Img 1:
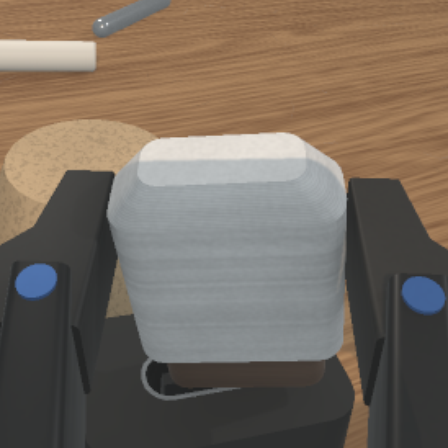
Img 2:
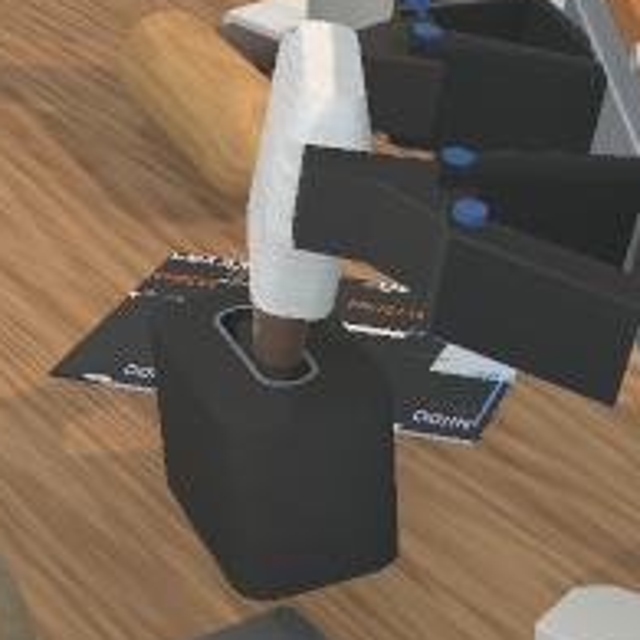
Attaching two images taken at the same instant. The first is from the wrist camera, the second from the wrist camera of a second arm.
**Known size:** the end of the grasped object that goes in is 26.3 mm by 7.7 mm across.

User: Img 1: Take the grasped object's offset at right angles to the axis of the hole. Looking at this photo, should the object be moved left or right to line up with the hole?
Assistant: It should be moved left.

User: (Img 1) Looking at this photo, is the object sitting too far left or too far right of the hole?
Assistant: It's sitting too far right.

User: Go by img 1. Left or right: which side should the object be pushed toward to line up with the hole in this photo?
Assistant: left

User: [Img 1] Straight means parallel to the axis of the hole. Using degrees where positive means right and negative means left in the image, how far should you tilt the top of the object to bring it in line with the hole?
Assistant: 9°

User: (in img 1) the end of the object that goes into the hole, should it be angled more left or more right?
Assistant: left

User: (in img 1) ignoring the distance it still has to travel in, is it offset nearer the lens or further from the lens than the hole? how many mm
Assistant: nearer the lens, 1.6 mm

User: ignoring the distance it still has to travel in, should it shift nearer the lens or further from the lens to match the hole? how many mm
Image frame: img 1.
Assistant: further from the lens, 1.6 mm

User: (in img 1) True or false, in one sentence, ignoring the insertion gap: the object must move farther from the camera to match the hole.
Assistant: True, it must move farther from the camera.

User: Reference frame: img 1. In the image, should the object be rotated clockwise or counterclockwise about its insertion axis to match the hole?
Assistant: counterclockwise

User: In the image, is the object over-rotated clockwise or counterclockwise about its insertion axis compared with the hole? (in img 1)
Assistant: clockwise

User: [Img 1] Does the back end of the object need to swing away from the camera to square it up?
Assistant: Yes

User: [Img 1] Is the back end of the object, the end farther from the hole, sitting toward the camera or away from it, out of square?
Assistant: Toward the camera

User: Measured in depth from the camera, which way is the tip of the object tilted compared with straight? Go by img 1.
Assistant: Away from the camera
